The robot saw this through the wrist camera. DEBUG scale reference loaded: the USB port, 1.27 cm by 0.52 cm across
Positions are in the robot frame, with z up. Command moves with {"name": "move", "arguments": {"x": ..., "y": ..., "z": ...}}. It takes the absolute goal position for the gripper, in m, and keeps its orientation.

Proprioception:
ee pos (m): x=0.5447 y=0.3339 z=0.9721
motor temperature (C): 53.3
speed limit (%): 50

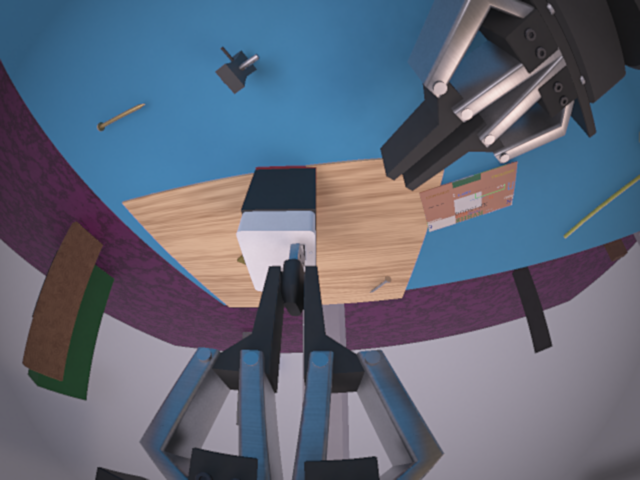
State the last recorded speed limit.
50%
